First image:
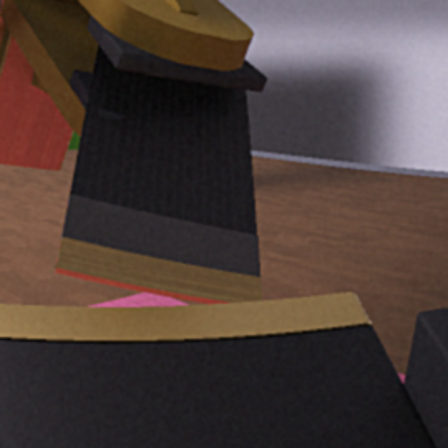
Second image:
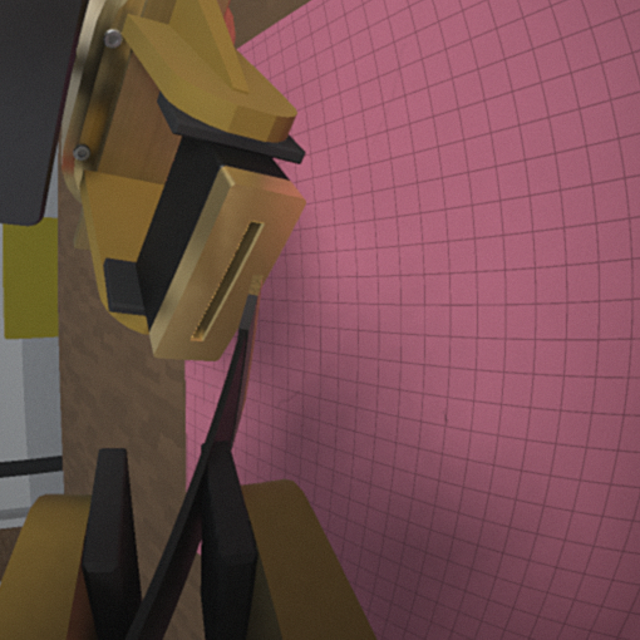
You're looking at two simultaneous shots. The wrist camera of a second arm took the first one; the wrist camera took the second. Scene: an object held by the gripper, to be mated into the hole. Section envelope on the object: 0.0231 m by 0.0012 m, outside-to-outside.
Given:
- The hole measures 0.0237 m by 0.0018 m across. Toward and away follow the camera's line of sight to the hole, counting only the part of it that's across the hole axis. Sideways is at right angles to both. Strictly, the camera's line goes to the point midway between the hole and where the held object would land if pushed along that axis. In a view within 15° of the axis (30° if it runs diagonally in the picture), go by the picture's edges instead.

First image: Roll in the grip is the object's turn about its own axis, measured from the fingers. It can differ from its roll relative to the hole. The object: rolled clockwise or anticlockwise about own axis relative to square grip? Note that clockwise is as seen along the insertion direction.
clockwise
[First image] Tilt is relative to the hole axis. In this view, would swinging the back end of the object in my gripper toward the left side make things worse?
No
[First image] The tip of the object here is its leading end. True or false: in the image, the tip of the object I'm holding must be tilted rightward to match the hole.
True
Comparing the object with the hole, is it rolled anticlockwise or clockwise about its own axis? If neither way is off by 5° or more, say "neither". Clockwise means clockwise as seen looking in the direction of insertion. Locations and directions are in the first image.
anticlockwise
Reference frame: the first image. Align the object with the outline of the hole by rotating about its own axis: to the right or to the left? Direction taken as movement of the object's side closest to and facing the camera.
left
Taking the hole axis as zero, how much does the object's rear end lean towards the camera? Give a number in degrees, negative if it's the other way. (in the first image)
28
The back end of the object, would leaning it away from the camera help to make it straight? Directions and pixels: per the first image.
Yes
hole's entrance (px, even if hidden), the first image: [165, 360]
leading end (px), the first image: [161, 293]
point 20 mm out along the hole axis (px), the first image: [163, 256]
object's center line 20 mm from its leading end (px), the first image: [168, 156]
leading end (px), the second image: [249, 344]
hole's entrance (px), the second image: [225, 287]
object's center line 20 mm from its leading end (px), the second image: [213, 468]
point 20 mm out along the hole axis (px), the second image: [267, 393]
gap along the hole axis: 12 mm
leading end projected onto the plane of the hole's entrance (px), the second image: [226, 286]
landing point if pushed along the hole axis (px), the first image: [162, 361]
